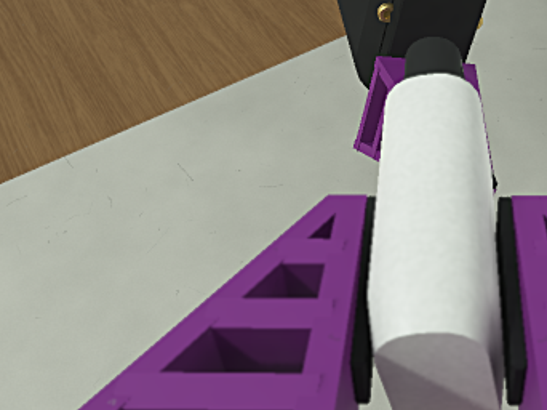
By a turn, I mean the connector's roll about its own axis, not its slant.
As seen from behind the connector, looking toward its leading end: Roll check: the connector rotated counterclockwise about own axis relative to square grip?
yes
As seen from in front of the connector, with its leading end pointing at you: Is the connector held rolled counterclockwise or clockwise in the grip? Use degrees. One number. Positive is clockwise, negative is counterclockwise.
9.0
